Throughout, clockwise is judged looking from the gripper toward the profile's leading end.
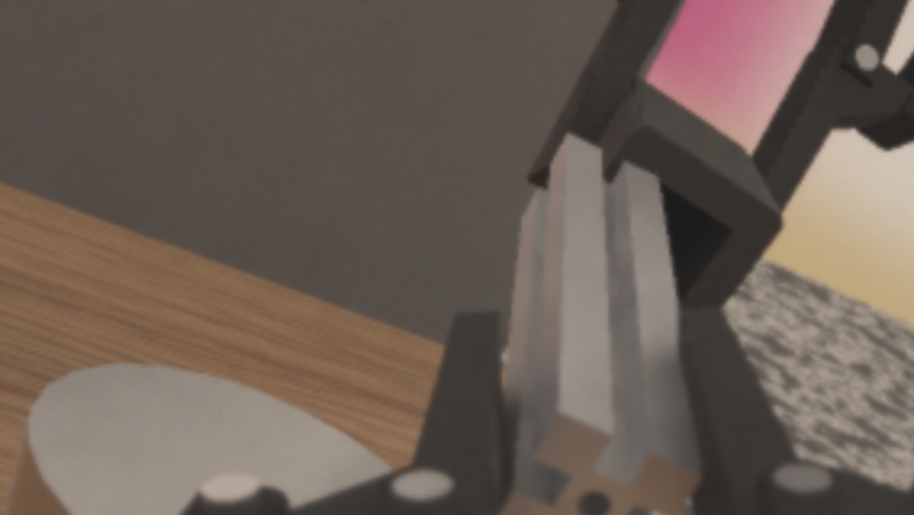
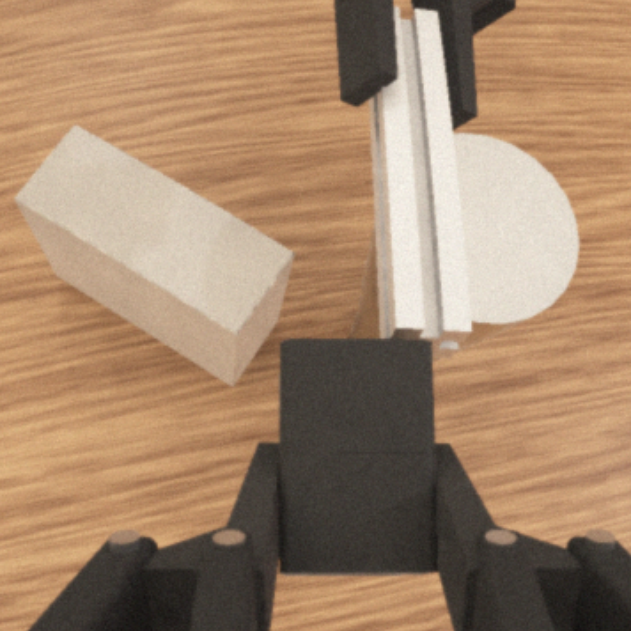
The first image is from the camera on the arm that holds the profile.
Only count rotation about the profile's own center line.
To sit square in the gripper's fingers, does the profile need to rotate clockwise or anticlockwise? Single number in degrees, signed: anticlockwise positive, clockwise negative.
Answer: 27

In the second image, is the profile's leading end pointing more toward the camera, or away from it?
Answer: toward

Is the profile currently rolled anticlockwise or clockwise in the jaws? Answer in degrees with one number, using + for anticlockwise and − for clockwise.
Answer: -27
